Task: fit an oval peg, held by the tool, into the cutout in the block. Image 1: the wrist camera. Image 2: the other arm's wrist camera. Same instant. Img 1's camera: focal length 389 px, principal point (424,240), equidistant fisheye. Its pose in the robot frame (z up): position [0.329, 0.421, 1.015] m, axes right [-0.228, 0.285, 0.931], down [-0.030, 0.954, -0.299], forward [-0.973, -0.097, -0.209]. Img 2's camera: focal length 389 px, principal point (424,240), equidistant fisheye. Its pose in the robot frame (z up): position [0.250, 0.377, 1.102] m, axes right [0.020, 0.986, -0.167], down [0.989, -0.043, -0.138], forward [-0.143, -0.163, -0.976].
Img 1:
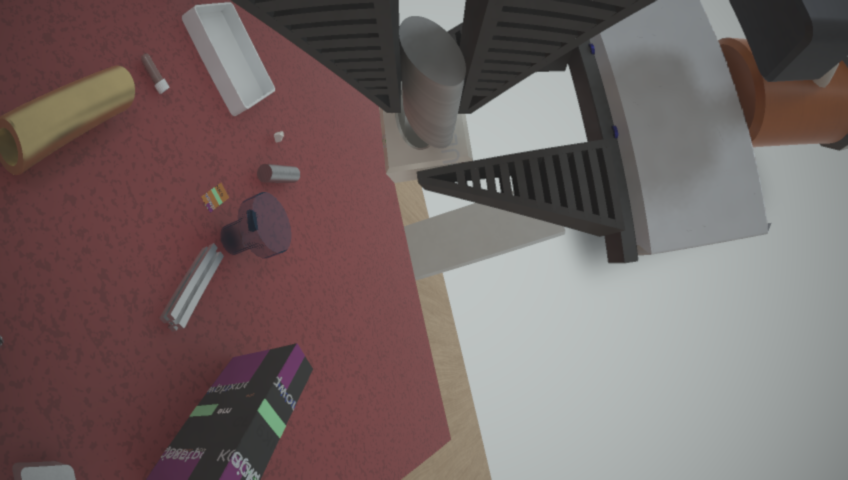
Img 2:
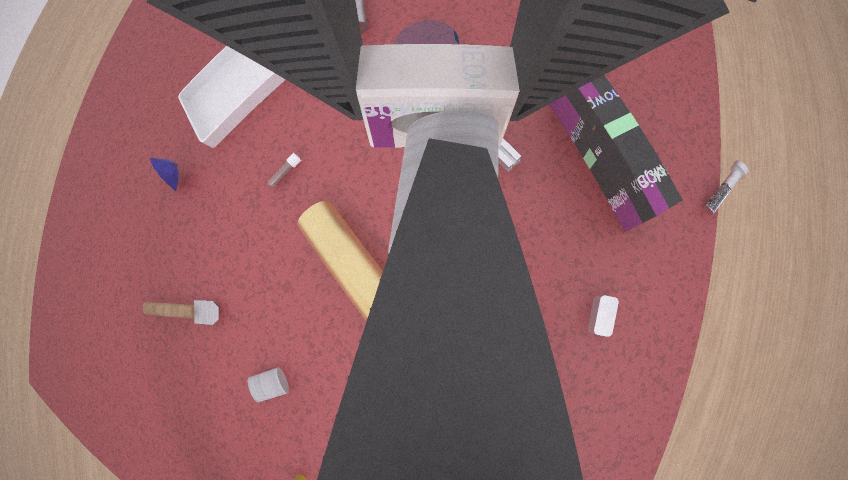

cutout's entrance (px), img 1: (417,111)
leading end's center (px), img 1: (427,117)
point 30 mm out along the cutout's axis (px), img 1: (403,72)
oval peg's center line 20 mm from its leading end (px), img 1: (429,85)
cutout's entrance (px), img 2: (438,126)
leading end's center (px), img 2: (451,127)
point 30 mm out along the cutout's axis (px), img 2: (439,225)
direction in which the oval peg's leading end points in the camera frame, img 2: [0.11, -0.91, 0.40]
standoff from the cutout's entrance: 0.22 cm
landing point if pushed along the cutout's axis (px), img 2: (451,120)
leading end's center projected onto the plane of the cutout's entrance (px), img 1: (428,119)
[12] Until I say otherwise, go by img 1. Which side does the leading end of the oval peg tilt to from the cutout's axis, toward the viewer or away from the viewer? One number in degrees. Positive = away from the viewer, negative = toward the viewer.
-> -5
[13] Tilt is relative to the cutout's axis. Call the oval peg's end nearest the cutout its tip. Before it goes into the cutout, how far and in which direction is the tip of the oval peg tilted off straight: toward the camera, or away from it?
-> 5° toward the camera
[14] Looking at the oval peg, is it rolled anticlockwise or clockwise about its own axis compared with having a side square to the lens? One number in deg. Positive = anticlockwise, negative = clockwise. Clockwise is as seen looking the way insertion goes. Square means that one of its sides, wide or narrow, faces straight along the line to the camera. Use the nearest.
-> 31
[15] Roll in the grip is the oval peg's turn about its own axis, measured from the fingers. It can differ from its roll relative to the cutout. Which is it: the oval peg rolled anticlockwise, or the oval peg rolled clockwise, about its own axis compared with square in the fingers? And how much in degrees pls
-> 28 deg anticlockwise
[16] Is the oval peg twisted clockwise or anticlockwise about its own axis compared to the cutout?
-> anticlockwise
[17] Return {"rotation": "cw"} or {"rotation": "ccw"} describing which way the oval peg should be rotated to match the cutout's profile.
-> {"rotation": "cw"}
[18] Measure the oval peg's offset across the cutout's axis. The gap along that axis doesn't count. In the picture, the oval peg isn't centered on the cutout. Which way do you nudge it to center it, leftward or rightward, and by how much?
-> Leftward, 2.8 mm
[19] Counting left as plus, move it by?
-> 2.8 mm
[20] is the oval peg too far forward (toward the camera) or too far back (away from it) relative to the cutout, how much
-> too far forward, 4.2 mm
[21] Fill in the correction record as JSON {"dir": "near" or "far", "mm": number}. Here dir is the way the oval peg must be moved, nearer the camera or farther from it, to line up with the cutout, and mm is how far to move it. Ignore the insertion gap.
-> {"dir": "far", "mm": 4.2}
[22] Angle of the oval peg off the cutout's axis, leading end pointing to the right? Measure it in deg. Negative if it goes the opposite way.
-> -9
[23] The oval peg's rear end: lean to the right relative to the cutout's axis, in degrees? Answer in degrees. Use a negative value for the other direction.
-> 9
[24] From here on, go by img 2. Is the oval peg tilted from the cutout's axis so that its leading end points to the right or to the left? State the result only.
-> right
